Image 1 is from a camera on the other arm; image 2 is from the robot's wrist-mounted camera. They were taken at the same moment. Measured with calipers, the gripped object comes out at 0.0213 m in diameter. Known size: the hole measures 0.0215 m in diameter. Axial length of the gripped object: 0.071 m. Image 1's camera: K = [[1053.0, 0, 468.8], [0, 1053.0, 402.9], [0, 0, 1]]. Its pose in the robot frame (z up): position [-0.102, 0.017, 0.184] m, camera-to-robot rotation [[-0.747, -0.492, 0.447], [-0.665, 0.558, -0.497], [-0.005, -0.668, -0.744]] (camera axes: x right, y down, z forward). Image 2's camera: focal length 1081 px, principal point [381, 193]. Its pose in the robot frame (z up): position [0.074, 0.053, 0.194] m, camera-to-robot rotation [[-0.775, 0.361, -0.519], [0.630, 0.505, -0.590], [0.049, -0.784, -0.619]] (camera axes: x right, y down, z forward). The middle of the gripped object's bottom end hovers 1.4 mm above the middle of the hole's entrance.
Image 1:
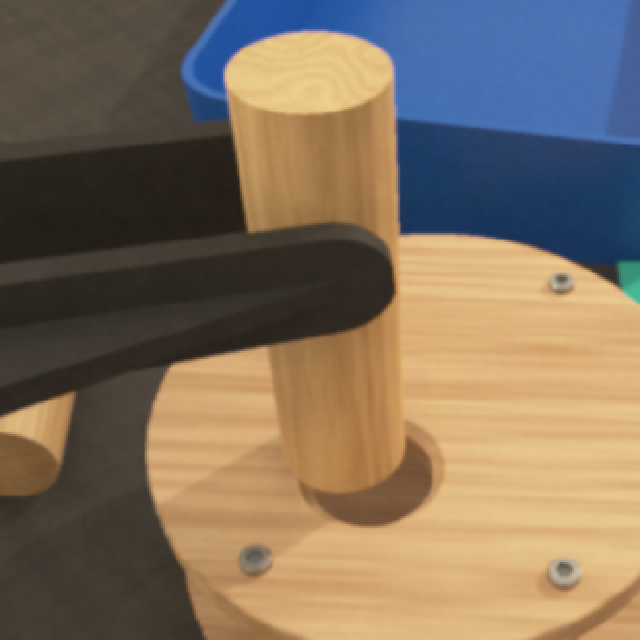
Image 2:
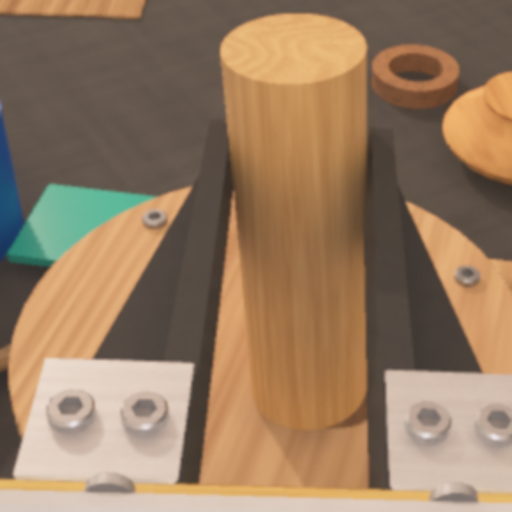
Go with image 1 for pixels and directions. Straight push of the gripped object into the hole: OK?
No. Tilt the gripped object's top 2° nearer to the camera, pivoting on its bottom. Move the gripped object 4.1 mm to the right and 4.9 mm nearer to the camera. Then guide it straight in.

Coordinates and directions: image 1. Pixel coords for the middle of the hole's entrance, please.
[371, 469]

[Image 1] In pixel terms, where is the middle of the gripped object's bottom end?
[344, 445]

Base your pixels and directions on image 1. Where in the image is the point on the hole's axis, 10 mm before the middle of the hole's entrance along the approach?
[367, 431]

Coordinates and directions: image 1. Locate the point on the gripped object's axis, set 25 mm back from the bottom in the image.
[334, 339]

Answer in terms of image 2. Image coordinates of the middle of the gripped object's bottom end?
[309, 385]

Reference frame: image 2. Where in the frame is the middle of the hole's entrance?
[336, 375]

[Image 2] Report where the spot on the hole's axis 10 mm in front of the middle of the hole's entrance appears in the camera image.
[337, 337]

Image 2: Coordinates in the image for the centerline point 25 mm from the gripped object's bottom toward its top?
[304, 283]

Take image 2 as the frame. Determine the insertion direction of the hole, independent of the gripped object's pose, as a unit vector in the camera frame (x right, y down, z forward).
[-0.05, 0.78, 0.62]

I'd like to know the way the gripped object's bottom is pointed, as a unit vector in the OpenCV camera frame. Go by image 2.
[-0.01, 0.81, 0.59]

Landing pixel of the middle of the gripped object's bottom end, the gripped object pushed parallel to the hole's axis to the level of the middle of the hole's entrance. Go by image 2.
[309, 390]

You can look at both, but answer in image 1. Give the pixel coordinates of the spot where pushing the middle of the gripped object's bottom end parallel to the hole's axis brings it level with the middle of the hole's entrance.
[345, 450]

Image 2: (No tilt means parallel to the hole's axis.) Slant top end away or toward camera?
toward

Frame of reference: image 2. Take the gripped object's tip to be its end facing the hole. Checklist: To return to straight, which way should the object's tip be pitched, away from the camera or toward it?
The tip should be pitched 2° away from the camera.

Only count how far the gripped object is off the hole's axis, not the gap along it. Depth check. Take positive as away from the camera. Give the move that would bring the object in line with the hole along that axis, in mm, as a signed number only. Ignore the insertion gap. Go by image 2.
+4.0

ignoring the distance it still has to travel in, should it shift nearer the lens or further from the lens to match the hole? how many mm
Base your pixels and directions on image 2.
further from the lens, 4.0 mm
